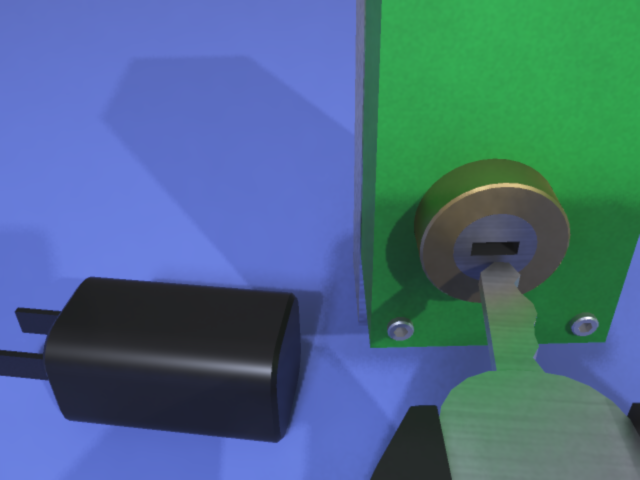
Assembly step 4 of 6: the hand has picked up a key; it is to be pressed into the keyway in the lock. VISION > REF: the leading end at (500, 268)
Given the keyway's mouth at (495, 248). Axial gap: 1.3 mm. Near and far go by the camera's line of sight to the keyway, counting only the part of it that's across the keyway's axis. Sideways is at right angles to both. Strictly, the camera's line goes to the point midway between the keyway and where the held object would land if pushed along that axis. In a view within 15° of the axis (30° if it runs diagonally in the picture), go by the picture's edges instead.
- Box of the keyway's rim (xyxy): [470, 241, 519, 255]
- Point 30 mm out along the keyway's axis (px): (549, 395)
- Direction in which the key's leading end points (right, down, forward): [0.08, -0.58, 0.81]
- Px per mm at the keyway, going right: 6.5
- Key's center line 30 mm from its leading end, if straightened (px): (556, 419)
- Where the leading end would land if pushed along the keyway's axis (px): (498, 263)

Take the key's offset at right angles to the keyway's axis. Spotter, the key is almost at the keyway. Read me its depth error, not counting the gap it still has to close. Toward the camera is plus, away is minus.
-3 mm

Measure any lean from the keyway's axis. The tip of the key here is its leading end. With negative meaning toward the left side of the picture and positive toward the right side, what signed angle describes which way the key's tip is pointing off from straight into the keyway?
+5°

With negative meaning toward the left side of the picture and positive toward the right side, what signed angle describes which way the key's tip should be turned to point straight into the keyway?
-5°

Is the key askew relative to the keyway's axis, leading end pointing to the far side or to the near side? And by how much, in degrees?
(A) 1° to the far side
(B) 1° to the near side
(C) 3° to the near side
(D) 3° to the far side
D
